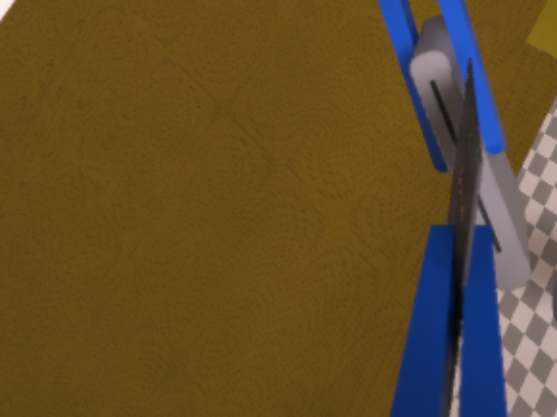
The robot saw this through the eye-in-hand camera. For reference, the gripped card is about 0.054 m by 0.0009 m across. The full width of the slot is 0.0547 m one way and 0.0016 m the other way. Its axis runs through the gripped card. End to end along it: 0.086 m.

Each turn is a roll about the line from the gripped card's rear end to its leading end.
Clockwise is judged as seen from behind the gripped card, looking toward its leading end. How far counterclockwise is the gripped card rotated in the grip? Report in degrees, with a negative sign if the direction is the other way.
-8
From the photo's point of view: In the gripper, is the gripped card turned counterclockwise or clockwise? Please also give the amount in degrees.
8 degrees clockwise
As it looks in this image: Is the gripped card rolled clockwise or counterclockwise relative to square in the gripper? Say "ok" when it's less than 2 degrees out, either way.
clockwise
